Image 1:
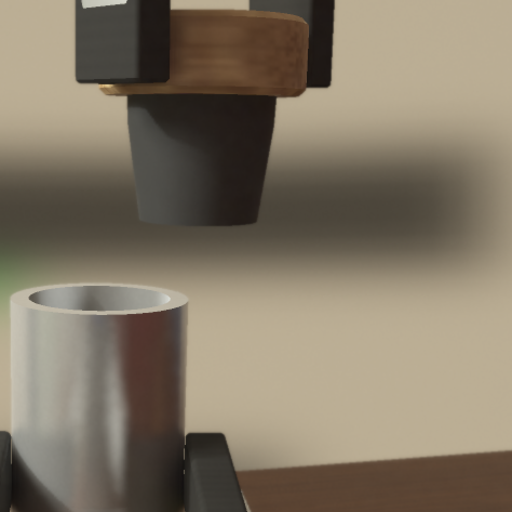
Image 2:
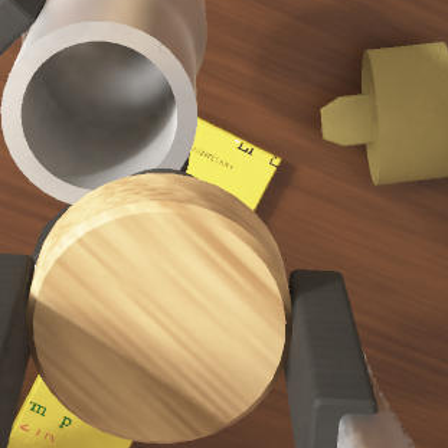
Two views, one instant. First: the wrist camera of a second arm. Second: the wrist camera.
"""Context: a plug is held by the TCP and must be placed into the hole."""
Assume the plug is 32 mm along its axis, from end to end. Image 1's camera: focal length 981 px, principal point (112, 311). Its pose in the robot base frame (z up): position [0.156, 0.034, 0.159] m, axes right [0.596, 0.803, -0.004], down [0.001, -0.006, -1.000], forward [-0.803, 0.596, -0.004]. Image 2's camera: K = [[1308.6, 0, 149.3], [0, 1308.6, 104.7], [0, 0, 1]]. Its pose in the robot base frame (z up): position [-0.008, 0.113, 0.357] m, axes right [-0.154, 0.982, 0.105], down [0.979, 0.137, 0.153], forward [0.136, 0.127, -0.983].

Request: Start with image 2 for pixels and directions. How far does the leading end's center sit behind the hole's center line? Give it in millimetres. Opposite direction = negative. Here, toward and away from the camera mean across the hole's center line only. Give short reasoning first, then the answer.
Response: Image 2: leading end at (161, 230), hole at (99, 117)
Image 1: leading end at (197, 220), hole at (99, 297)
Let g be the gap along the axis, d the offset away from image 2's camera, and s the offset to the right in image 2
s ≈ 10.9 mm
In image 2 it looks 14.5 mm out along the axis: 0.31 g + 0.95 d - 0.09 s = 14.5
In image 1 it looks 12.8 mm out along the axis: 0.98 g - 0.14 d + 0.11 s = 12.8
Solving: g = 13.5 mm, d = 11.9 mm
So: +11.9

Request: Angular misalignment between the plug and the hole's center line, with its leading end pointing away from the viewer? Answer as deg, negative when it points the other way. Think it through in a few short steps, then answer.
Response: Leading end at (161, 230)
30 mm back along its center line: (159, 323)
If it were straight, that would be at (159, 323)
The difference has a component of 0.0 px toward the viewer
At about 7.38 px/mm, that's 0.0 / 7.38 = 0.0 mm
Its back end leans asin(0.0 / 30) = 0° that way
So: 0
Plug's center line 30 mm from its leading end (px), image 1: (203, 29)
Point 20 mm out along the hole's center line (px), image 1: (100, 177)
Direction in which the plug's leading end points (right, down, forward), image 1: [-0.01, 0.98, 0.19]
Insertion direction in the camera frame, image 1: [-0.01, 0.98, 0.19]
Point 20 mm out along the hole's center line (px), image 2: (91, 160)
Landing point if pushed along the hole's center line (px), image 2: (162, 197)
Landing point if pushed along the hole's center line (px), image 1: (195, 300)
